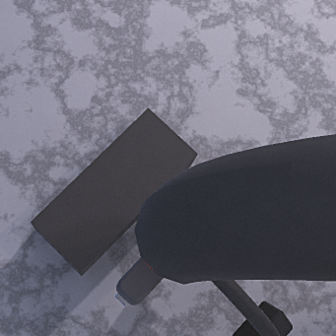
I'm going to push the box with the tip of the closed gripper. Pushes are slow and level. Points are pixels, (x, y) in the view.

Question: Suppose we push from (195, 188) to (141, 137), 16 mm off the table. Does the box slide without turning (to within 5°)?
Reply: No.
